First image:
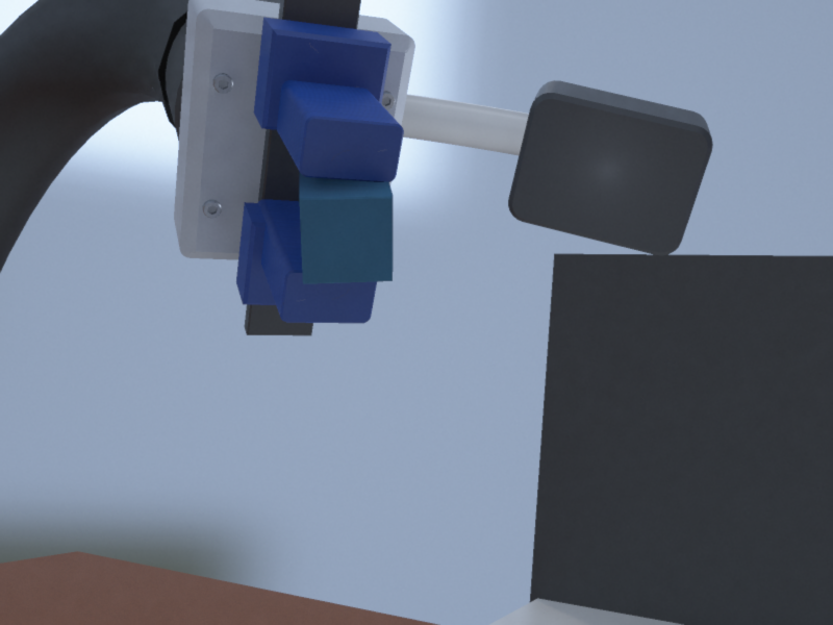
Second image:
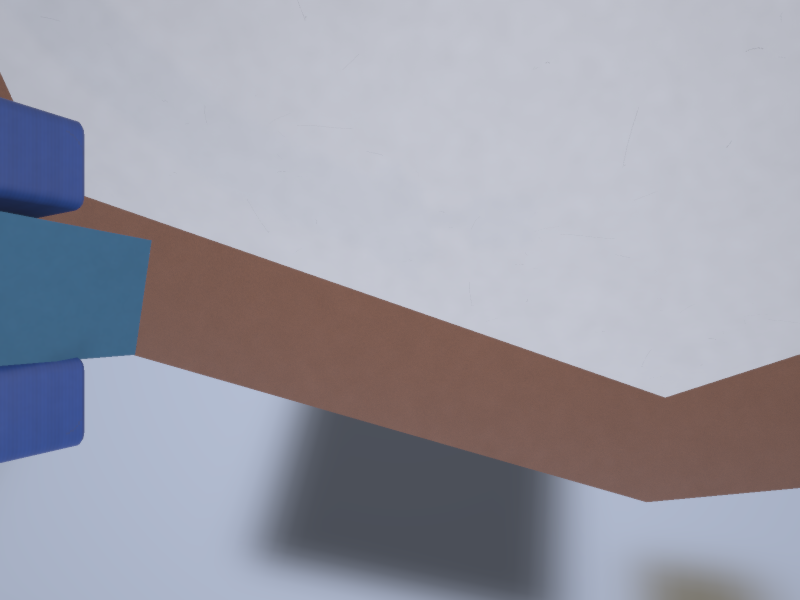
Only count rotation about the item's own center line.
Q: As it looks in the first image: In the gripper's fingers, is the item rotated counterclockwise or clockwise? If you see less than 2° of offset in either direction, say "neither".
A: counterclockwise
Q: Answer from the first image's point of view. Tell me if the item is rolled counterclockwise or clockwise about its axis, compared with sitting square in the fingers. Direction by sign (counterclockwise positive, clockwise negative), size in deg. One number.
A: 9
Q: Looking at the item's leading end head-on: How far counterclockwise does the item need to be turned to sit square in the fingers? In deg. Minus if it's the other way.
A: -9
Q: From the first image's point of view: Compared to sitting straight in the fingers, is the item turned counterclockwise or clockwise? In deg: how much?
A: counterclockwise, 9°
